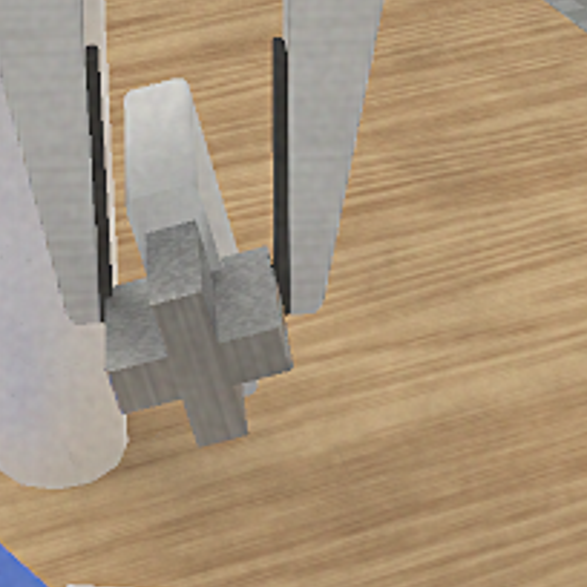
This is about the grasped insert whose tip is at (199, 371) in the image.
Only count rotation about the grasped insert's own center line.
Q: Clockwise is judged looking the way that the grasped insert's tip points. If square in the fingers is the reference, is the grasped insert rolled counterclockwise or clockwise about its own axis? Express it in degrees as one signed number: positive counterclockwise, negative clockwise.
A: -14
